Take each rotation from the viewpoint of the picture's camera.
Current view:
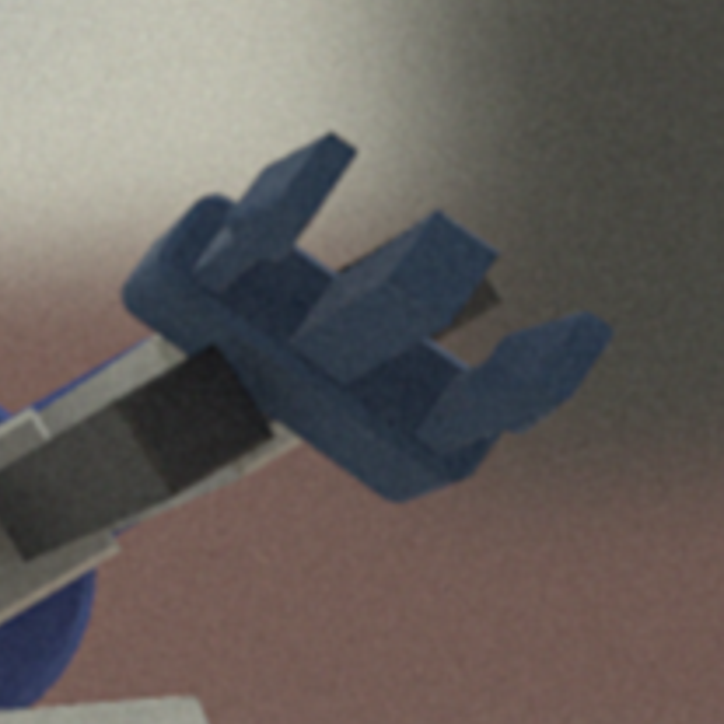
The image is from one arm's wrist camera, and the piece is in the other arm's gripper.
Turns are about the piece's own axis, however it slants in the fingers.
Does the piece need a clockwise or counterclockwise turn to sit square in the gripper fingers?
clockwise
